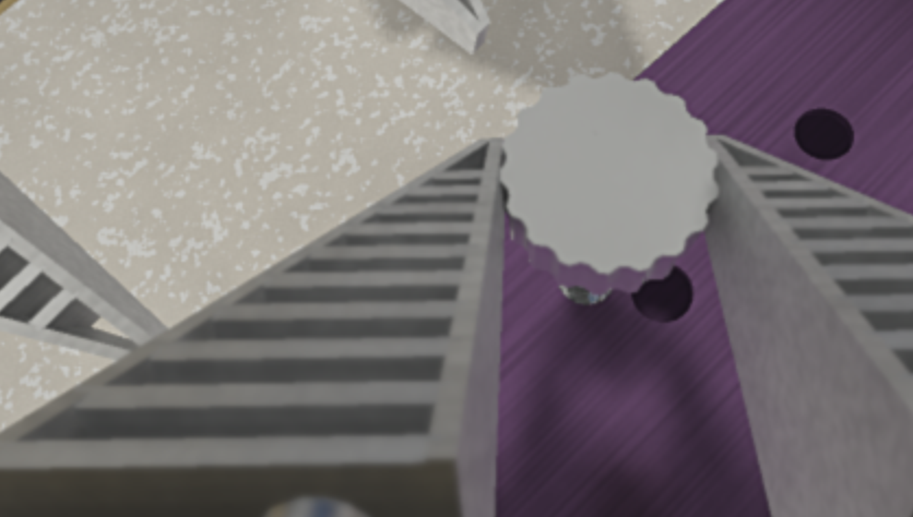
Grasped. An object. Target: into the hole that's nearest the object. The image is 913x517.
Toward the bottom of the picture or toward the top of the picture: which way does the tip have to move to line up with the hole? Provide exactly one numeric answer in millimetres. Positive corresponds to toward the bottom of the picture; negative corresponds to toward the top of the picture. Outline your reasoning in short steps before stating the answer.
Tip at (586, 276), hole at (662, 291)
Gap along the axis ≈ 9.3 mm
Pushed straight in, it lands at (587, 289)
Its miss has a component of 3.5 px toward the top of the picture
Scale that way ≈ 5.47 px/mm
Offset = 3.5 / 5.47 = 0.6 mm
Final answer: 0.6

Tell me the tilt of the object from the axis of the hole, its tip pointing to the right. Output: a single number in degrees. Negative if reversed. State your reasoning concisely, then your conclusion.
Tip at (586, 276)
30 mm back along its center line: (599, 214)
If it were straight, that would be at (577, 215)
The difference has a component of 21.7 px to the right
At about 7.8 px/mm, that's 21.7 / 7.8 = 2.8 mm
Its tail end leans asin(2.8 / 30) = 5° that way, so its tip points to the left
Final answer: -5
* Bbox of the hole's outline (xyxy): [631, 262, 693, 322]
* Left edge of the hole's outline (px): (631, 292)
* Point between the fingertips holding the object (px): (600, 164)
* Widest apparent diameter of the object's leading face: 57 px
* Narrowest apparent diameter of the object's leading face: 55 px
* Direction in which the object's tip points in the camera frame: [0.00, 0.39, 0.92]
